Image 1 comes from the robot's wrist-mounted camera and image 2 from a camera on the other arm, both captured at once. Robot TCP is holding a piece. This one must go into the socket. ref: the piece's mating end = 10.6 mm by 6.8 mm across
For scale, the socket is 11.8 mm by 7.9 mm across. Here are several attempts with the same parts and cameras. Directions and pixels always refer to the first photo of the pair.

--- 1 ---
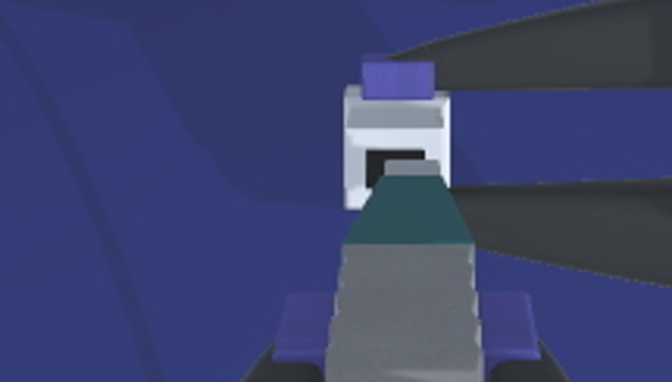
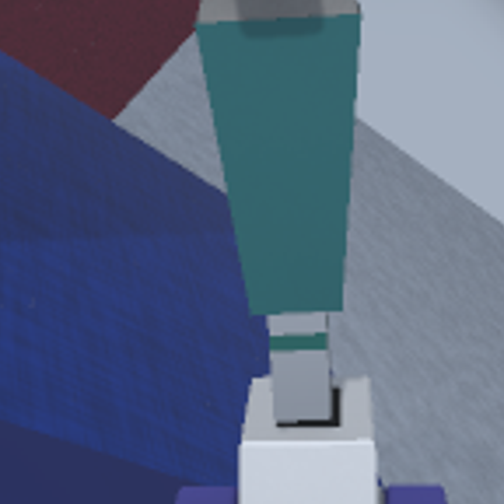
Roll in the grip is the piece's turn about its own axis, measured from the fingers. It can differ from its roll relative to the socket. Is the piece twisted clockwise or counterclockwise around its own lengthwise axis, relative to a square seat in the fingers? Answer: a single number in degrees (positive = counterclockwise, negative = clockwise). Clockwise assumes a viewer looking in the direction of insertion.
0.0
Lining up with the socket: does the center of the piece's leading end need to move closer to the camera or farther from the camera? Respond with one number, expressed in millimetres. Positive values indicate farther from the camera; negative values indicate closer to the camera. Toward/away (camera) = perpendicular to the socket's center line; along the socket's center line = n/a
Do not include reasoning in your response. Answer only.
0
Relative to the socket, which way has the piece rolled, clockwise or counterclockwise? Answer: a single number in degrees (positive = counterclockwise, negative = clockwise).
0.0

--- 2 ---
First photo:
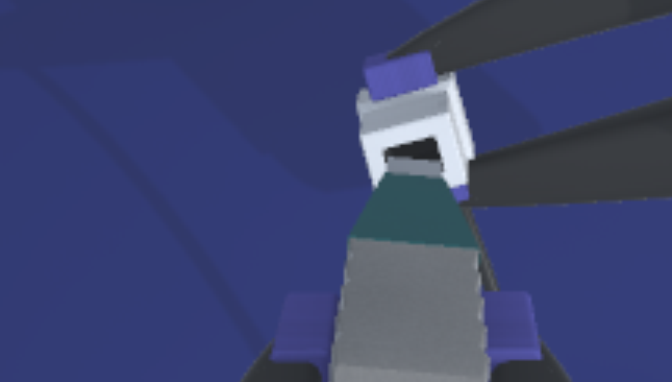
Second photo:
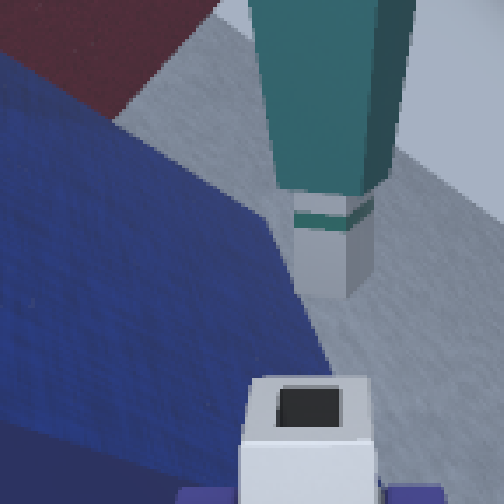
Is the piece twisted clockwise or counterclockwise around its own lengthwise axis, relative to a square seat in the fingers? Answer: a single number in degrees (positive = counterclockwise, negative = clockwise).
-5.4
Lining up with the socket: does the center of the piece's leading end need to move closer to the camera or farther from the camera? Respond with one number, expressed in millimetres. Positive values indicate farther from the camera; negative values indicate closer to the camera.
3
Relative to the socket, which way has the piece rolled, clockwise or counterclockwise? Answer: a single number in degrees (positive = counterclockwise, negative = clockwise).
-20.3

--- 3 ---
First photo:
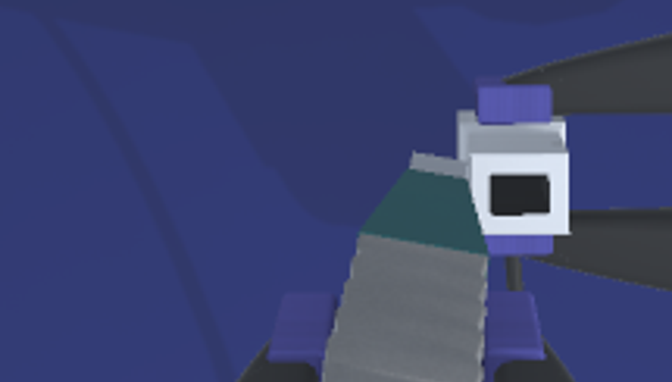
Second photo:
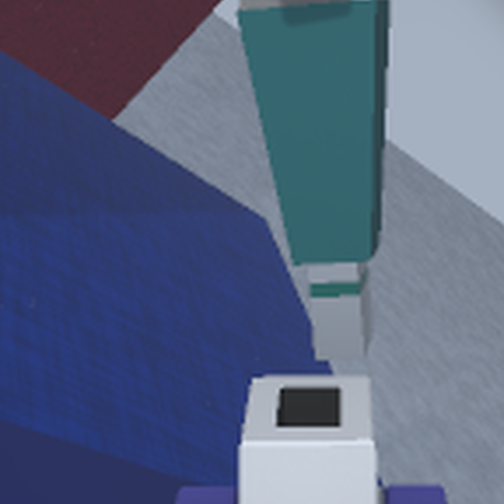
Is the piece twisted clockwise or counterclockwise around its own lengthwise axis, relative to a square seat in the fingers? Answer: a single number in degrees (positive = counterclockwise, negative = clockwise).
-8.1
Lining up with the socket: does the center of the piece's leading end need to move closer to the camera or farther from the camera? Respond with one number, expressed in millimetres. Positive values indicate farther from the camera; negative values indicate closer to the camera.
7
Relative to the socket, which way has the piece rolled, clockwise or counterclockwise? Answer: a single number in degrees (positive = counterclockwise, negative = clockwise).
-8.3

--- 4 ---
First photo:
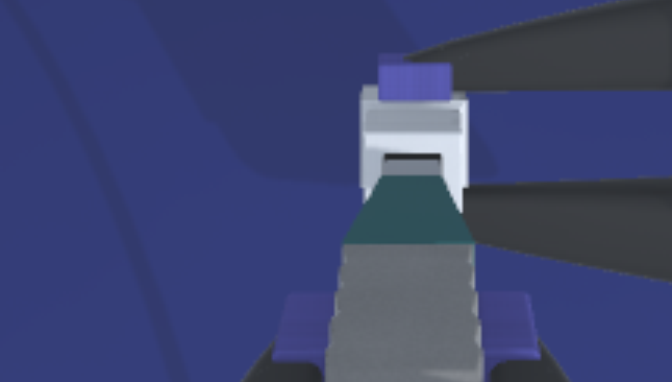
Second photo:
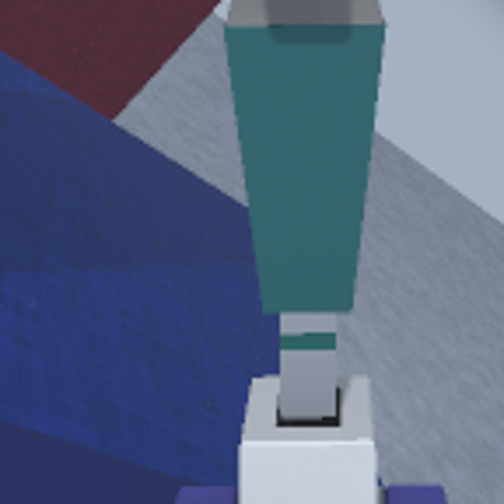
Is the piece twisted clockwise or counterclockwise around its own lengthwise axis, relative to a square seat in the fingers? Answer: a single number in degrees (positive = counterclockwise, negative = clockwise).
0.0
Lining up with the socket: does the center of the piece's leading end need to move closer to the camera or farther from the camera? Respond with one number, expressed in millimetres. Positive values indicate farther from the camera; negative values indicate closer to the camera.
0
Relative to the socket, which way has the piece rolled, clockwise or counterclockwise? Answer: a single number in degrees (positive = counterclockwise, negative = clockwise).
0.0
